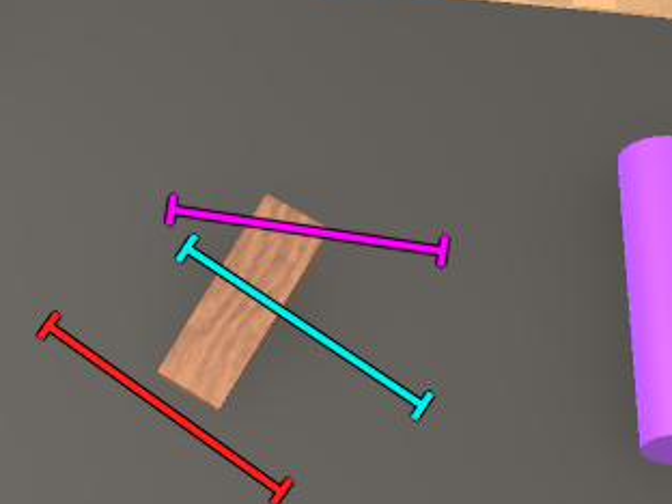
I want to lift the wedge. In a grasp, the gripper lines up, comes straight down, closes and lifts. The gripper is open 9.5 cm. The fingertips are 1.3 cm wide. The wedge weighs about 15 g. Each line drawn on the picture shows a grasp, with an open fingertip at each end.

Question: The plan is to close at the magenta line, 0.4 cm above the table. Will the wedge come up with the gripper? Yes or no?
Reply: No
